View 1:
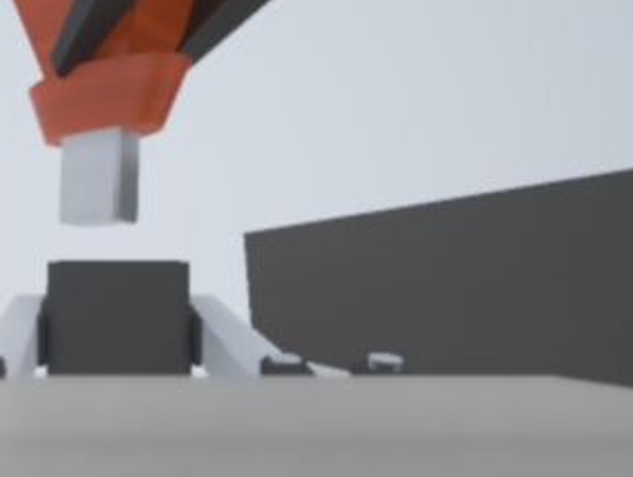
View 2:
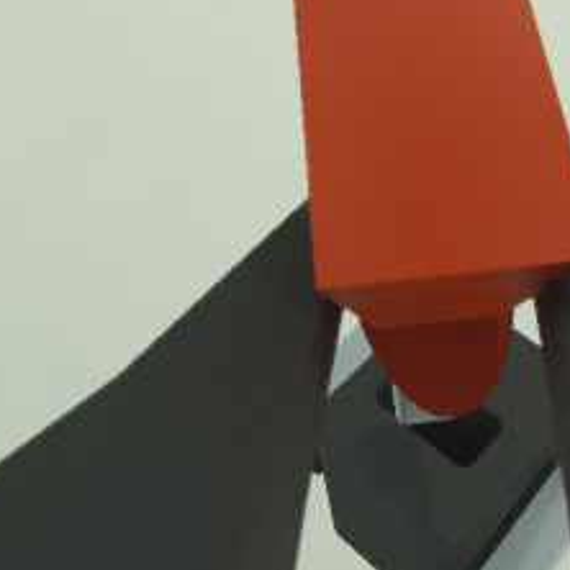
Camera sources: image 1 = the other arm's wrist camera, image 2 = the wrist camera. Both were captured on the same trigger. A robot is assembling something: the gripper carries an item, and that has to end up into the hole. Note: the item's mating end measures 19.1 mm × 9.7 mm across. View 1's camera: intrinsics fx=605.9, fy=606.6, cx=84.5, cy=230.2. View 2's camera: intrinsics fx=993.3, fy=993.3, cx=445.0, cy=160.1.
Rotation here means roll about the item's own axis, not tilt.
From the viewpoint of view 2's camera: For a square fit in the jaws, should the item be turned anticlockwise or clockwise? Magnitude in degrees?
clockwise, 9.0°
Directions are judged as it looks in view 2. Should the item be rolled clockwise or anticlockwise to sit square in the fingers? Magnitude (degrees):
clockwise, 9.0°
